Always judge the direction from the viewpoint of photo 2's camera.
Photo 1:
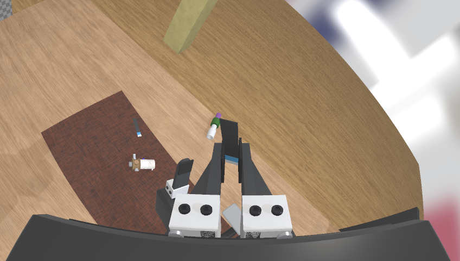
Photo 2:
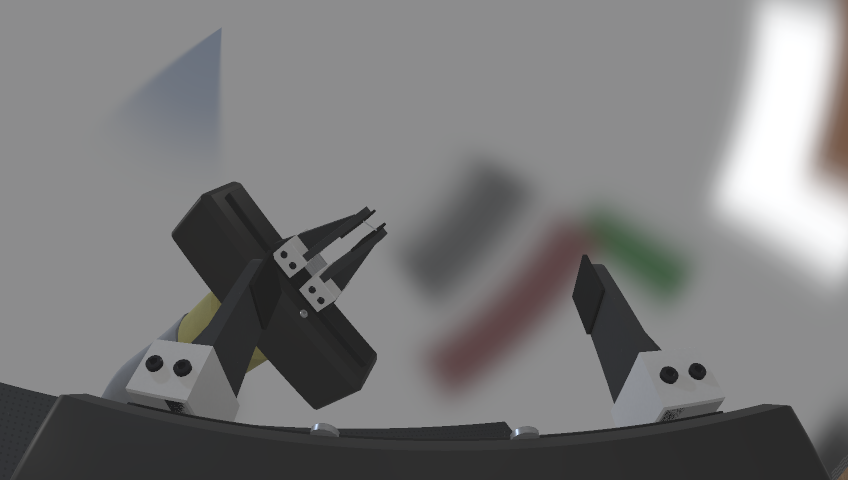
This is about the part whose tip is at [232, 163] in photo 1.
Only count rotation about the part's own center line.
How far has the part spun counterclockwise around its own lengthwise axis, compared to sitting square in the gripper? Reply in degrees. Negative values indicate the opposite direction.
17.1
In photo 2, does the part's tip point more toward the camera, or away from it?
Toward
